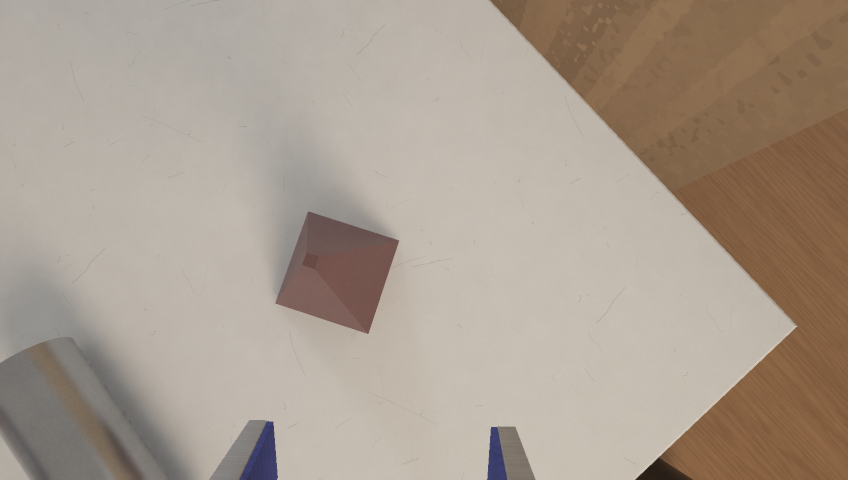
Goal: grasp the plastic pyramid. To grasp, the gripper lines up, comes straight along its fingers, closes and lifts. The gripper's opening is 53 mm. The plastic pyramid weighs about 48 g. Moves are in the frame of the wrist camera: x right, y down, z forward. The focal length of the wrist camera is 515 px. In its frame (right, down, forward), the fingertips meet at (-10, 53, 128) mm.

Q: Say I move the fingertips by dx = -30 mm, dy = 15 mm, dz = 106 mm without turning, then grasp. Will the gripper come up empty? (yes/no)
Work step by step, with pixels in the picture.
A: Open fingertips: (277, 386) and (394, 389)
Their height above the table: 15 mm
Way in: clear.
Between the pads: nothing. They close 35 mm to the side of it.
Answer: yes
